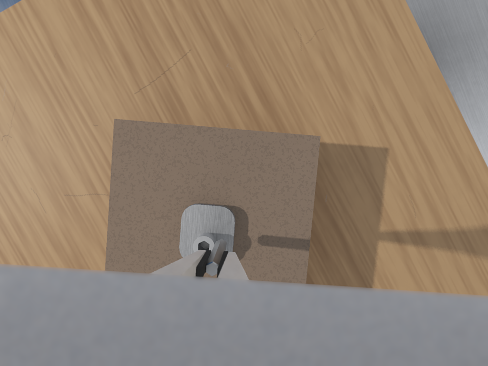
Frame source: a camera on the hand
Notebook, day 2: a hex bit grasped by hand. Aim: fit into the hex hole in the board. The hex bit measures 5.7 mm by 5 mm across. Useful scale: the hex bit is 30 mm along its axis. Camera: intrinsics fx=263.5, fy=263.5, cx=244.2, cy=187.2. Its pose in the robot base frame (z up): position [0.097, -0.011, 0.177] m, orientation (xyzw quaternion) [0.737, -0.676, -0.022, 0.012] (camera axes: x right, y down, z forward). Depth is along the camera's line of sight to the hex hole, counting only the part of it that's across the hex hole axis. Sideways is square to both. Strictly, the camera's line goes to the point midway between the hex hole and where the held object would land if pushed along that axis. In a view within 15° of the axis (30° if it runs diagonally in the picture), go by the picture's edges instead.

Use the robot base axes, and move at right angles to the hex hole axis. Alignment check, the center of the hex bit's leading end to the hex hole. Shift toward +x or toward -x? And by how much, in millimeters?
2.3 mm -x
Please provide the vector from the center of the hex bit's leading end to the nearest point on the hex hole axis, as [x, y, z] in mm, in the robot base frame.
[-2.3, 8.3, 0.0]
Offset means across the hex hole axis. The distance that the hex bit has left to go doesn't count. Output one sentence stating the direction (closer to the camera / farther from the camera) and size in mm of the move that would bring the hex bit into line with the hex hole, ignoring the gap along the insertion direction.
Move it 5.3 mm farther from the camera.
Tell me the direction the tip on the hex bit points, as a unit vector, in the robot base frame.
[0.03, 0.00, -1.00]
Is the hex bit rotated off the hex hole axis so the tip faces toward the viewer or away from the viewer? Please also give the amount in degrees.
1° toward
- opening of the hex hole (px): (203, 246)
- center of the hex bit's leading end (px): (221, 244)
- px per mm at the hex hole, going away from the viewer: 2.1
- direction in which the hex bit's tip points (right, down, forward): [0.02, -0.08, 1.00]
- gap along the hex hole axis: 1.4 mm
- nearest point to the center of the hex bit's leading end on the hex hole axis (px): (203, 247)
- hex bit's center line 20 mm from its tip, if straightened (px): (215, 257)
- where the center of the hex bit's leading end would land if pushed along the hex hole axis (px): (221, 243)
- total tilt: 2°
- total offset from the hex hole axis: 8.6 mm
